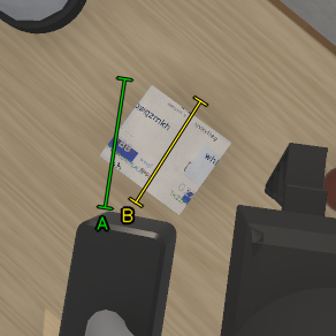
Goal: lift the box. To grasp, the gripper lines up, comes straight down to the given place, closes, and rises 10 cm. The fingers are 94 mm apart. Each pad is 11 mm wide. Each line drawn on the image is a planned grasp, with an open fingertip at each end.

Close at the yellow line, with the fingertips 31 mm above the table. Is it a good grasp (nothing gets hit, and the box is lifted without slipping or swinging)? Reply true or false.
true
